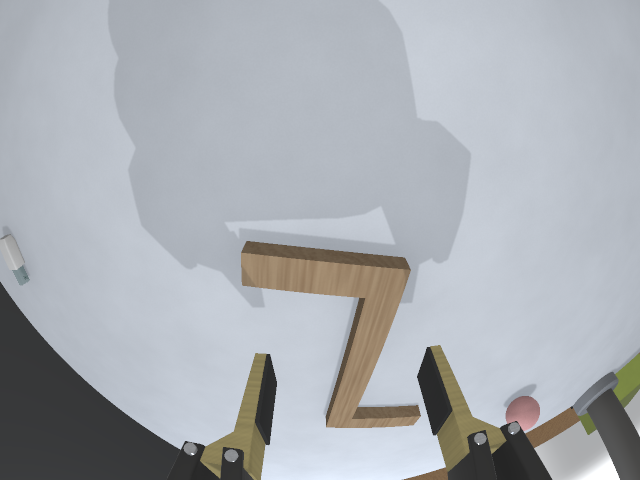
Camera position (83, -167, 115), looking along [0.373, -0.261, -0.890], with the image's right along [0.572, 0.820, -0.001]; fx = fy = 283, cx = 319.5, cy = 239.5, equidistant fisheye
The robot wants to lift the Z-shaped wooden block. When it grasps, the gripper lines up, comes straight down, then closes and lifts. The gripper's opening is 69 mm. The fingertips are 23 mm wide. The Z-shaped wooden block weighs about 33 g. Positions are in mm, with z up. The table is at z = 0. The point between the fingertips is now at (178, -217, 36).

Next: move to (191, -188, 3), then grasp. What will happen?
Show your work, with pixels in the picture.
Open fingertips: (338, 314) and (458, 305)
Their height above the table: 3 mm
Way in: clear.
The fingers overlap it by 8 mm from their tips.
Width at the pads: 24 mm
Once gripped, the pads press on it head-on.
Weight: about 33 g
Center of mass: (356, 367), 46 mm horizontally from the middle of where it's gripped
The pads can hold that.
Answer: It's held firmly, and lifts cleanly.

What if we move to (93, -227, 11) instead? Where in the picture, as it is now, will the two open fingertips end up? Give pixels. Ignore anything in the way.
(149, 220) and (298, 213)

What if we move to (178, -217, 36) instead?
(273, 369) and (421, 362)

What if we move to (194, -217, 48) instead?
(292, 405) and (437, 395)

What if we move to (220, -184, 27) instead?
(377, 371) and (490, 355)
